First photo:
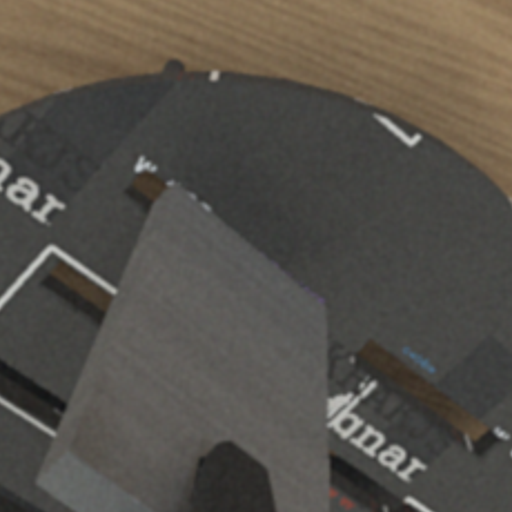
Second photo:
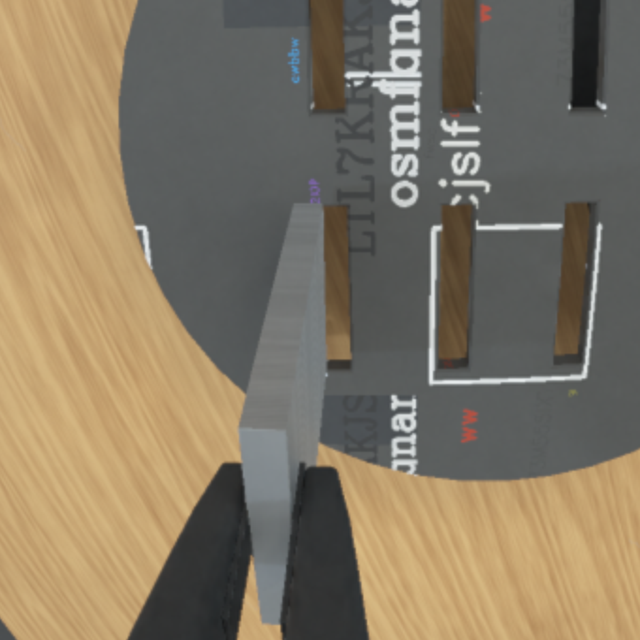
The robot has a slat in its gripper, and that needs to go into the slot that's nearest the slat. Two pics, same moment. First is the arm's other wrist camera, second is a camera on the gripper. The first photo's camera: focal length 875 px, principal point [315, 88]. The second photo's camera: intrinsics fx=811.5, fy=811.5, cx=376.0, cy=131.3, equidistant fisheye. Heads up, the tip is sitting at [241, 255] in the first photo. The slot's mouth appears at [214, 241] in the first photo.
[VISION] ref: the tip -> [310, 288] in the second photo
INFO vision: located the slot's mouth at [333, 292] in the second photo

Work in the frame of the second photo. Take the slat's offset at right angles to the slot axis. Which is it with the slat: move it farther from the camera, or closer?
Move it farther from the camera, 3.4 mm.

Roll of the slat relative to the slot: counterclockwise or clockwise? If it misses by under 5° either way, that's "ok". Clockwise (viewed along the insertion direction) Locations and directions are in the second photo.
ok

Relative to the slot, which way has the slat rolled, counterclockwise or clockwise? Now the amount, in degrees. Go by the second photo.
1.0° clockwise

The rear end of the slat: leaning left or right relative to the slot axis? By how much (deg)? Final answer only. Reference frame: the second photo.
0.8° right

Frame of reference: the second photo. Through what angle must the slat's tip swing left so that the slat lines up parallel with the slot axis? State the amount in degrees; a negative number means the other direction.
-0.8

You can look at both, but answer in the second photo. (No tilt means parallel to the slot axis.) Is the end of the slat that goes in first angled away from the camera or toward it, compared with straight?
toward

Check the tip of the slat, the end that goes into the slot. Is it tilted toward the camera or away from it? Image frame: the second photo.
Toward the camera

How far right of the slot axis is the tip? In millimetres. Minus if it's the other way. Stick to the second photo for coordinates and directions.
-5.2

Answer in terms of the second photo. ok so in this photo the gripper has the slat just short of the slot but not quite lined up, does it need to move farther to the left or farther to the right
farther to the right
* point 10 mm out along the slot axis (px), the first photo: [210, 266]
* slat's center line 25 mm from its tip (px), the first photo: [230, 323]
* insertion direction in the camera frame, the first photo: [-0.05, -0.34, 0.94]
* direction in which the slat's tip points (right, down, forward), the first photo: [0.00, -0.30, 0.95]
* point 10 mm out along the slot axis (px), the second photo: [330, 311]
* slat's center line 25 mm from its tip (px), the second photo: [301, 348]
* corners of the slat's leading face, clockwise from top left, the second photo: [293, 203], [323, 203], [326, 365], [300, 365]
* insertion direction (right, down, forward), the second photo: [0.01, -0.24, 0.97]
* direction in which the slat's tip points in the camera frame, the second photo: [0.00, -0.30, 0.95]
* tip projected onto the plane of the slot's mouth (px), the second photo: [313, 276]
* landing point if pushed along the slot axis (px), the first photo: [243, 238]
